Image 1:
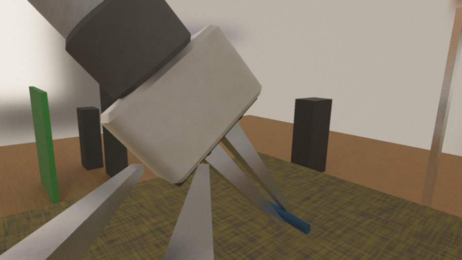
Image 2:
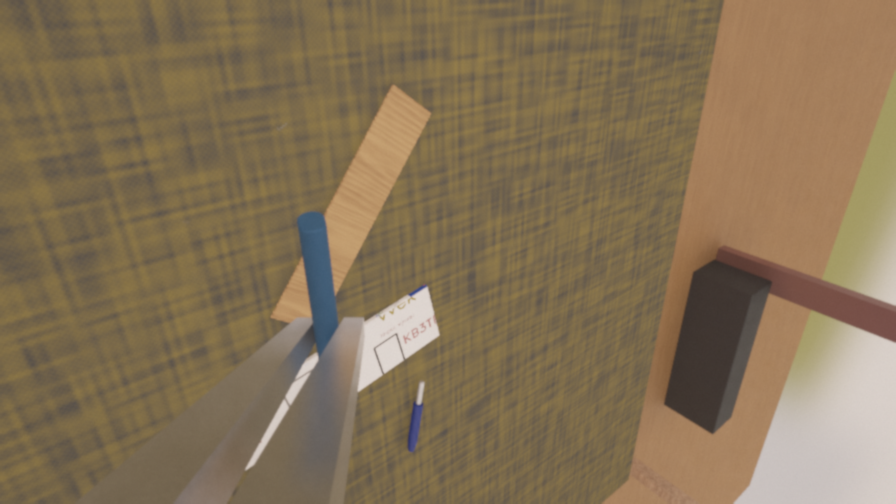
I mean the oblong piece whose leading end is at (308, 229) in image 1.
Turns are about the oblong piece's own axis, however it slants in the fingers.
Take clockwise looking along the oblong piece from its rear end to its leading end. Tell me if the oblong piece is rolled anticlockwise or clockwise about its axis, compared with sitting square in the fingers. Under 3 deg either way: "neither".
Anticlockwise
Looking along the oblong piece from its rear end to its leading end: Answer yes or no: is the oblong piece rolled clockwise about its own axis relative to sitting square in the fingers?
No
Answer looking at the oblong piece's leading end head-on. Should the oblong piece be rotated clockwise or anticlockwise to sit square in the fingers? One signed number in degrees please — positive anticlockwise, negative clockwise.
18
